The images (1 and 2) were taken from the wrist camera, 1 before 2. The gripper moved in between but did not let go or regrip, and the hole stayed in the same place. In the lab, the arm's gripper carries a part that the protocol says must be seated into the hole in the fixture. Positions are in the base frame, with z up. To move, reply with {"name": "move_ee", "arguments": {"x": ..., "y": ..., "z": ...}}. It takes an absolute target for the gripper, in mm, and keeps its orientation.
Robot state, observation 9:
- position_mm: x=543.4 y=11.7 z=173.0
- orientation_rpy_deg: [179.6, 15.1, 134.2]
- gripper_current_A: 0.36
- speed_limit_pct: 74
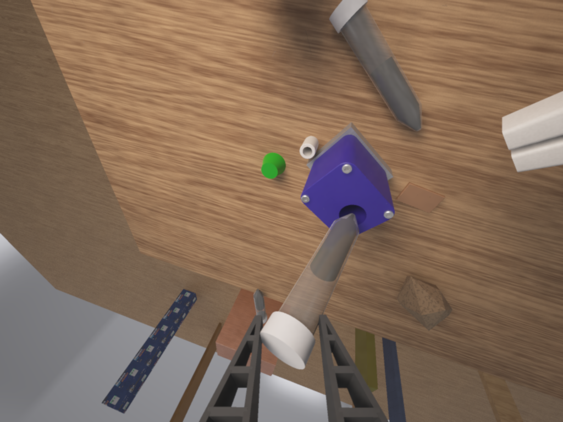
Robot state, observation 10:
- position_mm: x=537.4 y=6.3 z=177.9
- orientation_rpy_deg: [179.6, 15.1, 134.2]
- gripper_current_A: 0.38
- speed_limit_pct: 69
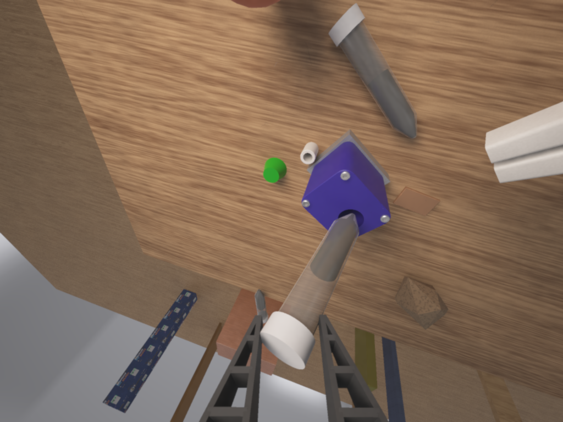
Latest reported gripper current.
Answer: 0.38 A
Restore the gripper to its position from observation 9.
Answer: {"name": "move_ee", "arguments": {"x": 543.4, "y": 11.7, "z": 173.0}}
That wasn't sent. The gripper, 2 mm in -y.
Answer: {"name": "move_ee", "arguments": {"x": 537.4, "y": 4.3, "z": 177.9}}
